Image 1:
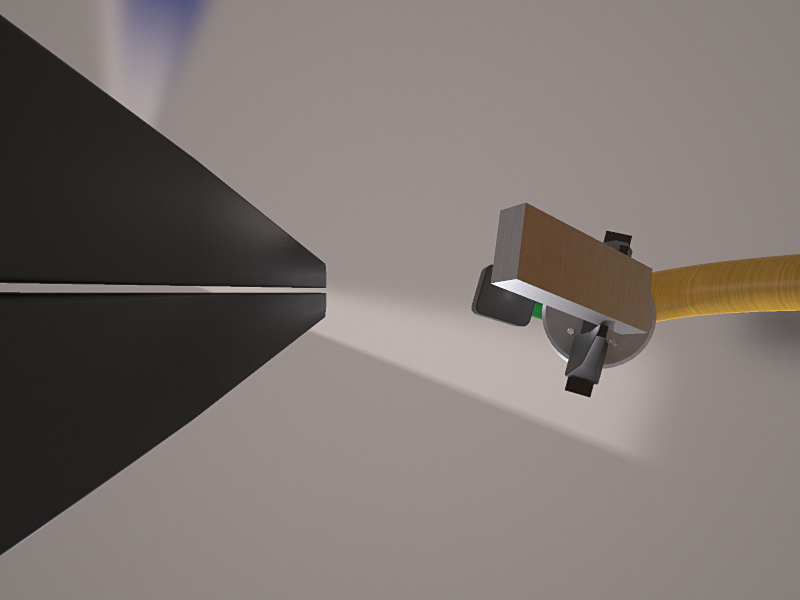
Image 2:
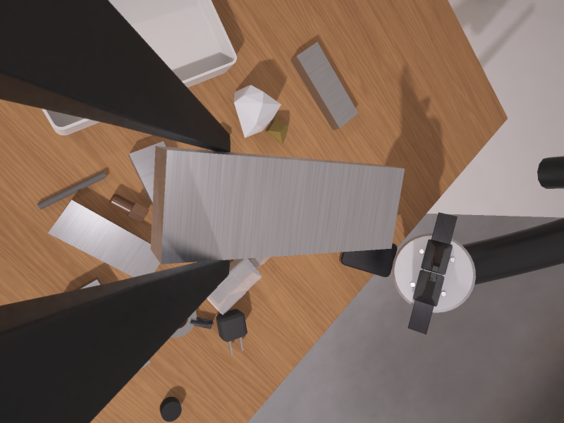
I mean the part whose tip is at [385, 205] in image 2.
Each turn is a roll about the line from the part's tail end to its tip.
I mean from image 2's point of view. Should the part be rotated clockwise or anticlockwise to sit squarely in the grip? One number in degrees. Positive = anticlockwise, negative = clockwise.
11
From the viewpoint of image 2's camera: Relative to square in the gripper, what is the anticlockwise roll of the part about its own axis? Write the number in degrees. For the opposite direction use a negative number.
-11
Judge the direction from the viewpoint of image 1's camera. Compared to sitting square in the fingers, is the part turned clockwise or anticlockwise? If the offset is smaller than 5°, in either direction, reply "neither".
anticlockwise
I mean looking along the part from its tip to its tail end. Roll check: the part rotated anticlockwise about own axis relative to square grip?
yes
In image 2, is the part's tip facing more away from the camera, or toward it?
away
